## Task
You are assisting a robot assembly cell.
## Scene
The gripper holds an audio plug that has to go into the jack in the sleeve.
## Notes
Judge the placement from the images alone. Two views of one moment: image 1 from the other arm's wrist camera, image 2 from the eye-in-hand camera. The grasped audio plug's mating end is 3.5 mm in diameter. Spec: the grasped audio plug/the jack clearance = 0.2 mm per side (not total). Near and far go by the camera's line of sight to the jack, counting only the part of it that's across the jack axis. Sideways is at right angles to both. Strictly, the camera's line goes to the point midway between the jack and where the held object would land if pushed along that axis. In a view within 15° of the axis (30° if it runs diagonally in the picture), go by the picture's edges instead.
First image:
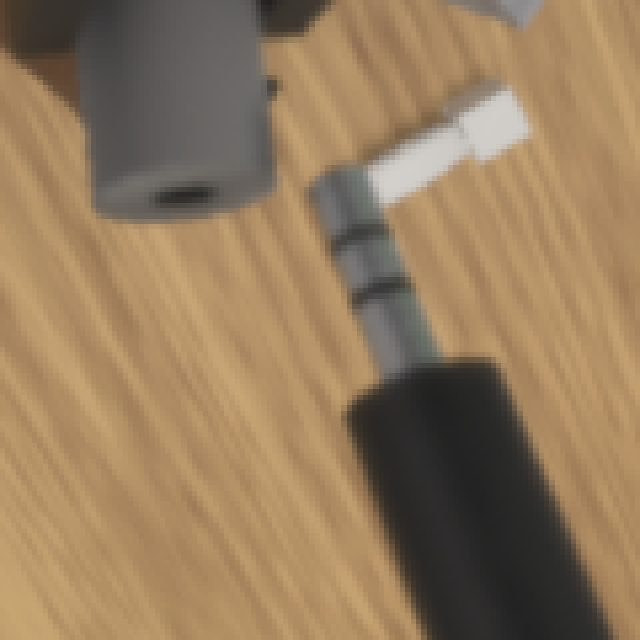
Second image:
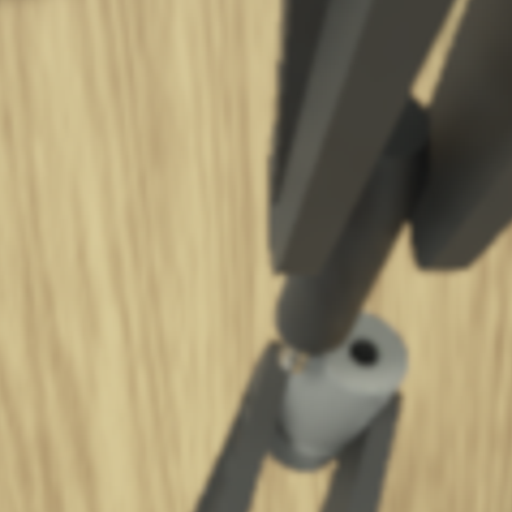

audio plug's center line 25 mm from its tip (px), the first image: (498, 591)
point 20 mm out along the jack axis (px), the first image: (221, 528)
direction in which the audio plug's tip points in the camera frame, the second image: [0.03, 0.19, 0.98]
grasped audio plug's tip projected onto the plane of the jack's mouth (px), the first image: (331, 156)
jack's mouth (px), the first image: (184, 195)
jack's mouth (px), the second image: (363, 353)
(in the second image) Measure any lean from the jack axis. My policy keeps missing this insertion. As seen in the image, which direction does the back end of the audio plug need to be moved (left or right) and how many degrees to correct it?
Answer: Right, 4 degrees
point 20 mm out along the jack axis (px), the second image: (438, 258)
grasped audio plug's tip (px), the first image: (334, 176)
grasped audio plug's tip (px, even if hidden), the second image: (296, 360)
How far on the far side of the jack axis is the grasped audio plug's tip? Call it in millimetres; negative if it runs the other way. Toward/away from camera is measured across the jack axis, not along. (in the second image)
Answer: -7
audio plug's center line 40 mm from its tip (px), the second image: (357, 209)
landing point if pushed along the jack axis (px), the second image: (292, 365)
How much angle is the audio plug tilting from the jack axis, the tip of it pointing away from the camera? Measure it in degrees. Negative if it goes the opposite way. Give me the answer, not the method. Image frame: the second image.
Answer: 16
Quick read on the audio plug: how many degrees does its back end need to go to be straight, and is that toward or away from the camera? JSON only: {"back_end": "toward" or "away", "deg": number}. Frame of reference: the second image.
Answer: {"back_end": "away", "deg": 16}
